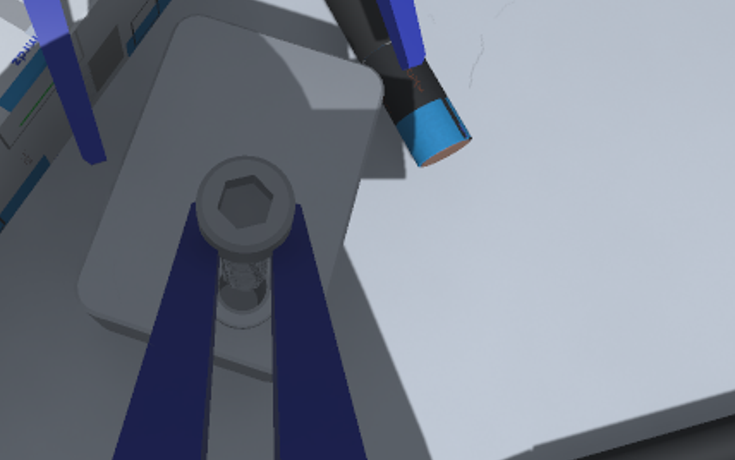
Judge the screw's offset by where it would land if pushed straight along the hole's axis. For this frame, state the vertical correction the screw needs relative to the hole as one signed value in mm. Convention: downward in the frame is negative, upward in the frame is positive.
-1.4 mm
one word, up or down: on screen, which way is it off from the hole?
up
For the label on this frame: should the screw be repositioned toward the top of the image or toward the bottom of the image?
Bottom
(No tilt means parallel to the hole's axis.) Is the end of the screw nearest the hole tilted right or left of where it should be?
right
